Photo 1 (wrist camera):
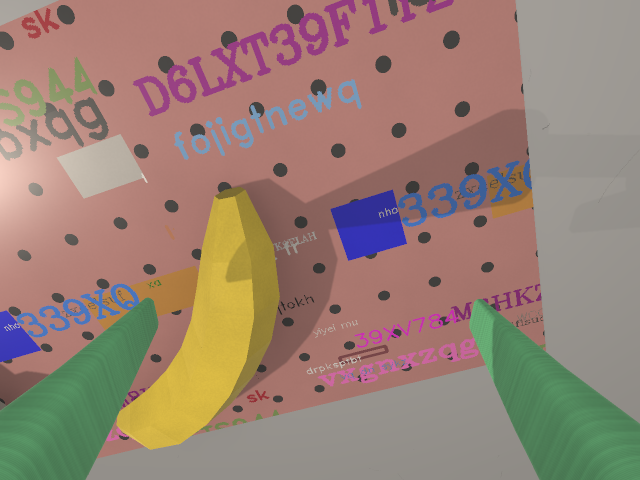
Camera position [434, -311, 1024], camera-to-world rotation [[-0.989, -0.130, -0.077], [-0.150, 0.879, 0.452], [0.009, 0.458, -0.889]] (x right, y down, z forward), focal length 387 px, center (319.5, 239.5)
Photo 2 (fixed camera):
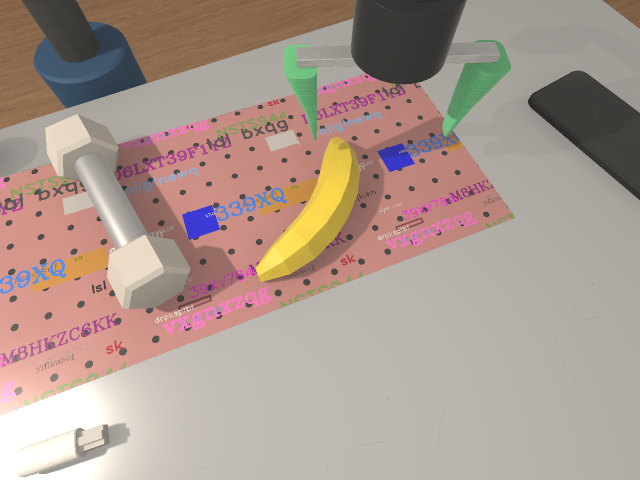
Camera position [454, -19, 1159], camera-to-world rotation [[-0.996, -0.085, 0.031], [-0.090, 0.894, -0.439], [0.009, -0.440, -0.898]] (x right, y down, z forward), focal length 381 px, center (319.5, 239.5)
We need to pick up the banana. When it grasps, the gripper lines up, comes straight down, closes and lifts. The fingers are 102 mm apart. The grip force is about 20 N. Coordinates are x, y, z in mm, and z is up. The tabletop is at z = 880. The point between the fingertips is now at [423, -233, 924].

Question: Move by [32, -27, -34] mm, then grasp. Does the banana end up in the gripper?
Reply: No

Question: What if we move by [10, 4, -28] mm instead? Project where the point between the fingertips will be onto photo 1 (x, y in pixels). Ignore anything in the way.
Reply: [287, 271]

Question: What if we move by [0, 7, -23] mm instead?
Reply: [312, 289]
